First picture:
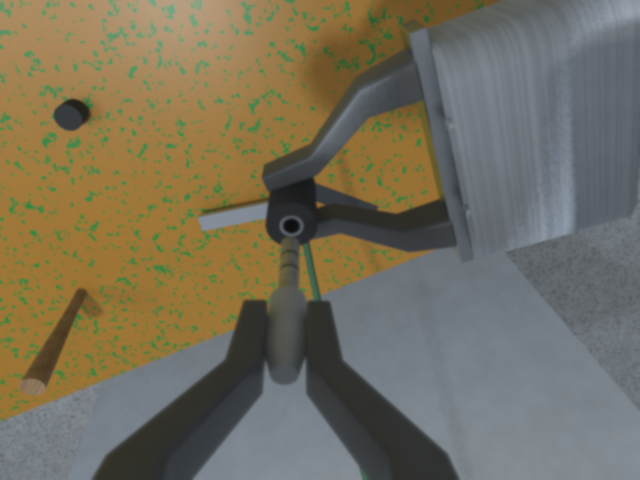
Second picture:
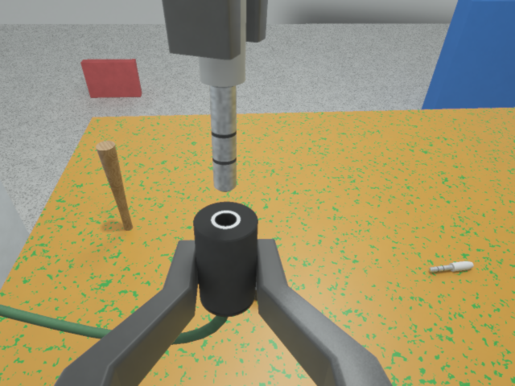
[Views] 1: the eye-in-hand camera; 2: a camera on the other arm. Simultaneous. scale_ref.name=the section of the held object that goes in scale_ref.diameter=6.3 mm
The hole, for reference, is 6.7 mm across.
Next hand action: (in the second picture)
It's lined up and straight, so slide it straight in.
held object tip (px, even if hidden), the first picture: (290, 242)
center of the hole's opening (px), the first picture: (291, 226)
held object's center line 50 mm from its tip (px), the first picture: (285, 352)
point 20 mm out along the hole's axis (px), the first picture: (290, 257)
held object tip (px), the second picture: (225, 187)
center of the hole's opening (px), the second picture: (225, 219)
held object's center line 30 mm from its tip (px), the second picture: (222, 79)
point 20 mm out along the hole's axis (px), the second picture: (224, 160)
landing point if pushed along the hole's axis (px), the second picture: (225, 219)
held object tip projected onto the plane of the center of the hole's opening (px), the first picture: (291, 226)
